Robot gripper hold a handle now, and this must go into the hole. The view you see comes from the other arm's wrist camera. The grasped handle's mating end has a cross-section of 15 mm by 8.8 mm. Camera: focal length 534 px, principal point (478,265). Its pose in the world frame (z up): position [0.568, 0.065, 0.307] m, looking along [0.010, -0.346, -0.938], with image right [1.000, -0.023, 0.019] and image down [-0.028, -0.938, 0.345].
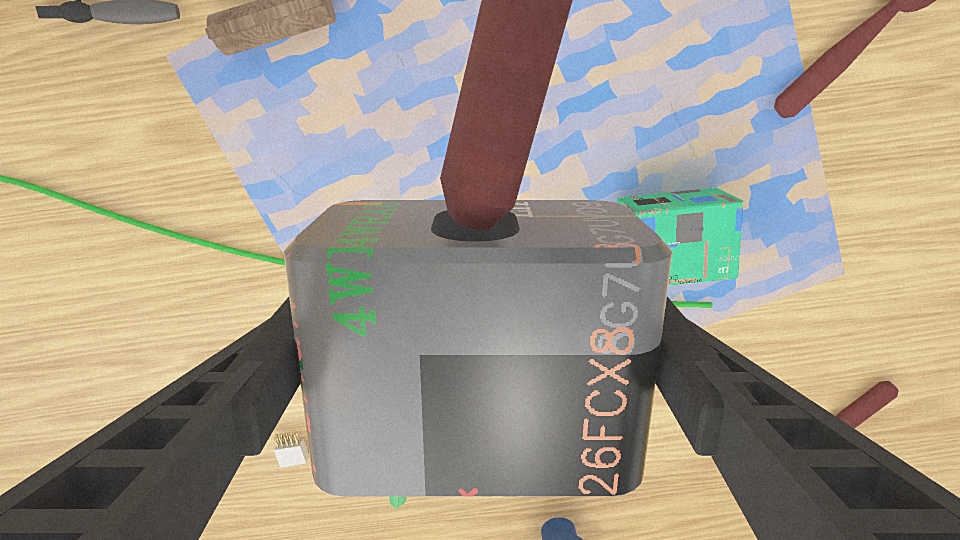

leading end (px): (468,219)
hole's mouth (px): (475,222)
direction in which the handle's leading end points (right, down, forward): [-0.25, 0.92, 0.31]
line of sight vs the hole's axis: 74.8°
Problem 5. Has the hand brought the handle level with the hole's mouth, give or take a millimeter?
yes
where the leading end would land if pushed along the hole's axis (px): (468,226)
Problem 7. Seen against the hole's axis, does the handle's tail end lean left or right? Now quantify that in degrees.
right, 14.3°
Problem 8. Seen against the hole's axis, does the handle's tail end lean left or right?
right
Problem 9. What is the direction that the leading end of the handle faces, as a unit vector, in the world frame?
[-0.27, -0.96, 0.02]
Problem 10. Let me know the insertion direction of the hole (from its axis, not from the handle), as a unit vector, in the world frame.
[-0.02, -1.00, 0.01]
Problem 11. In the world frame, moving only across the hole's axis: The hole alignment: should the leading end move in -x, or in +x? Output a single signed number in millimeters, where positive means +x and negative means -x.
0.9
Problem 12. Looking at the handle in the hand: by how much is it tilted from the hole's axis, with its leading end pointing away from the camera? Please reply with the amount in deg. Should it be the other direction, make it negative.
-0.8
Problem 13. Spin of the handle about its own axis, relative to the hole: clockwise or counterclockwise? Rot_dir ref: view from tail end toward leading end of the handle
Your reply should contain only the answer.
counterclockwise
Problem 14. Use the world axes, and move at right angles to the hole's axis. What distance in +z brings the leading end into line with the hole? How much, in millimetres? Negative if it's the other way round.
-1.9
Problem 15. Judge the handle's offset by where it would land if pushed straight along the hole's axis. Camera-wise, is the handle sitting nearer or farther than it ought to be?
nearer
